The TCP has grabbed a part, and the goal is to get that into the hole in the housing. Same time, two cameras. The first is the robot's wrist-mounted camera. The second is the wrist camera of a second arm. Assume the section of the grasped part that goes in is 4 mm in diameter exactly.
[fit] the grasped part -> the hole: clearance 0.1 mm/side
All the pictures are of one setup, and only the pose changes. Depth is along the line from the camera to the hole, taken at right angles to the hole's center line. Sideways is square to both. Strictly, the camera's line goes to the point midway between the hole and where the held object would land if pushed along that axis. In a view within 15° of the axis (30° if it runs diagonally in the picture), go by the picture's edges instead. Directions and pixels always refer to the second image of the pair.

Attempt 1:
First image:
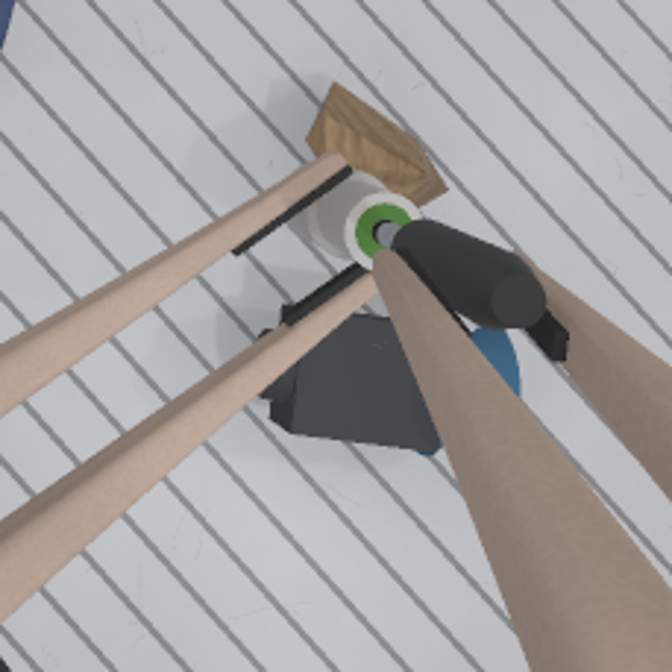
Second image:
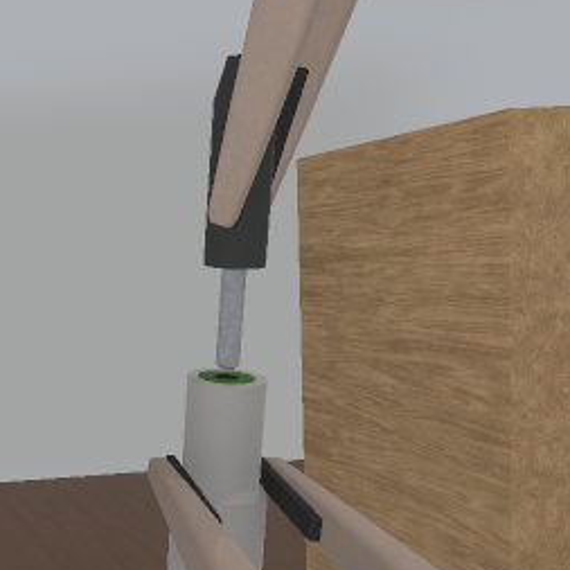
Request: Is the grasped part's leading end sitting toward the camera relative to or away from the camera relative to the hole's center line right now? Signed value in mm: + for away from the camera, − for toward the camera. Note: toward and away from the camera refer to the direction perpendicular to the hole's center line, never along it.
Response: 0.0
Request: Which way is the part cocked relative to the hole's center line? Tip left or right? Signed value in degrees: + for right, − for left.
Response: 0

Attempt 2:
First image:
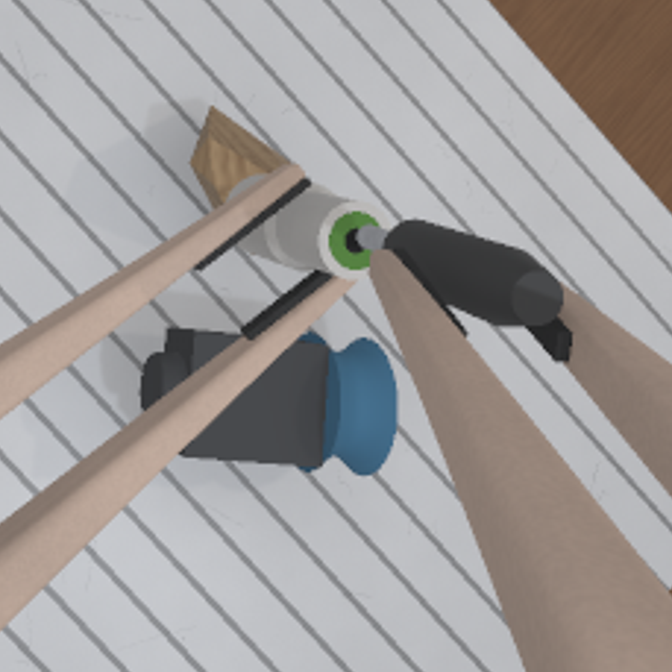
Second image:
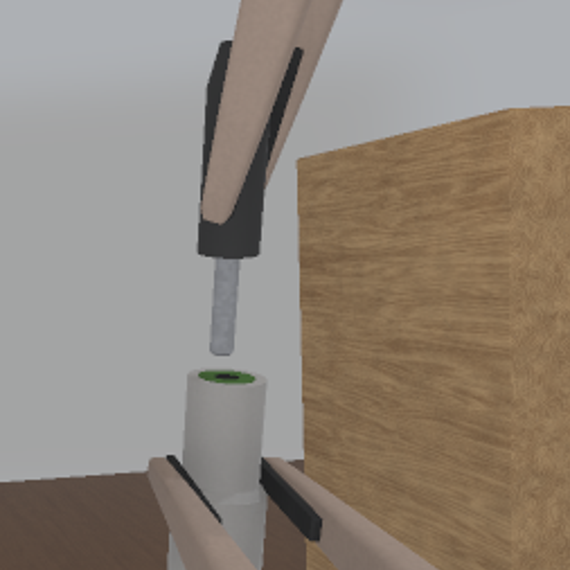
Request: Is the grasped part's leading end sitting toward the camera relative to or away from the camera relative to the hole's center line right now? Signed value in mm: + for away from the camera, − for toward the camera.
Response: 0.4
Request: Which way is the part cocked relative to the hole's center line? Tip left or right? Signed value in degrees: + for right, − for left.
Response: 0

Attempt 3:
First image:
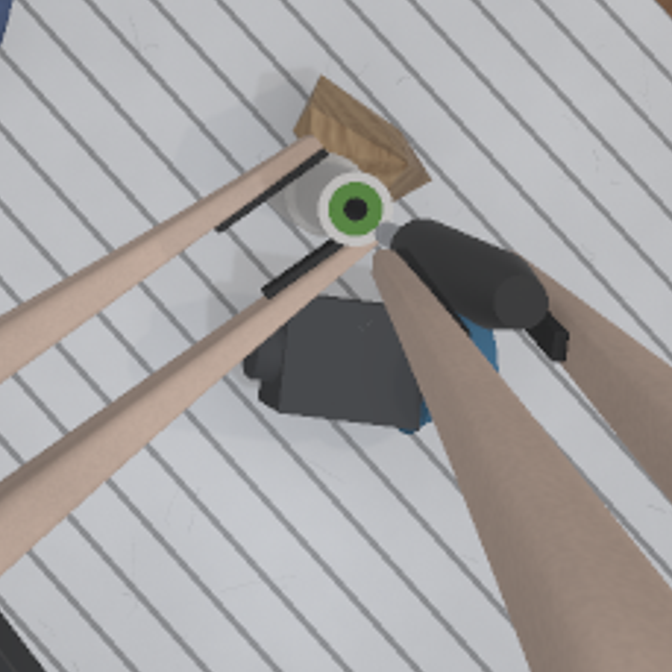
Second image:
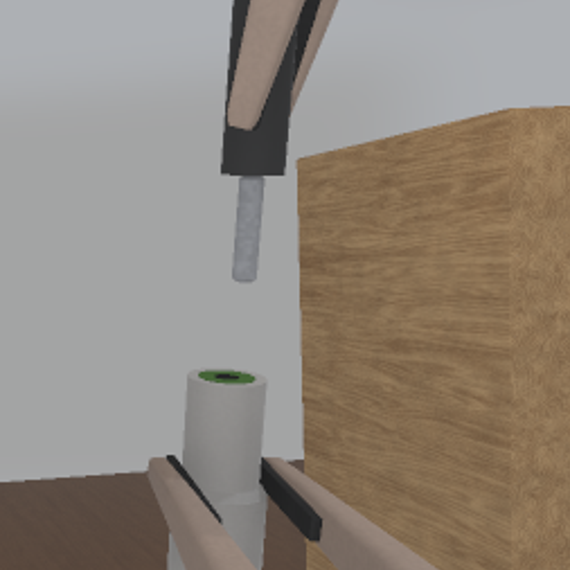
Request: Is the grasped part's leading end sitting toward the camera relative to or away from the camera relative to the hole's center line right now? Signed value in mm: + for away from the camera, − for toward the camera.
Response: -0.2
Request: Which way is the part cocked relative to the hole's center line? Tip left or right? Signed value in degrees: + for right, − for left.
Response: 0

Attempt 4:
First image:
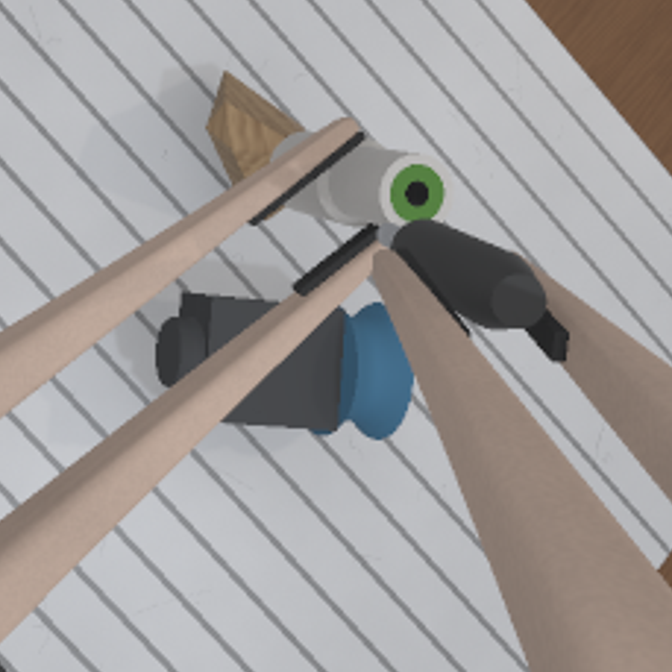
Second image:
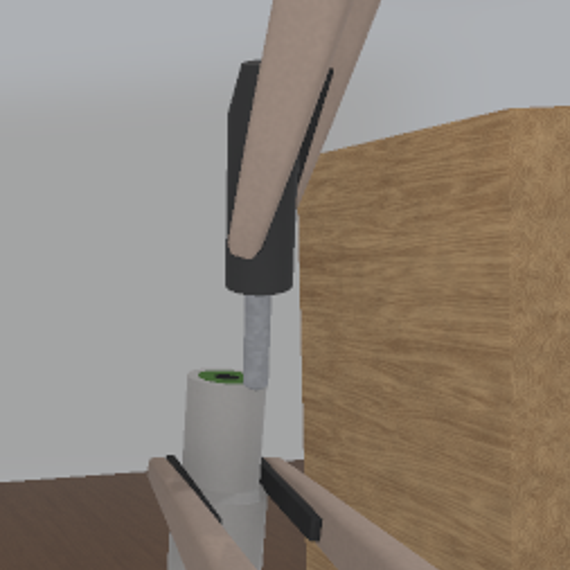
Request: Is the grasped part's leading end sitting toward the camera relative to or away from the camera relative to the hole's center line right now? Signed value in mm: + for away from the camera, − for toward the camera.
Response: -7.0
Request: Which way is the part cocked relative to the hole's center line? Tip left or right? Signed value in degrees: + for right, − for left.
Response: 2
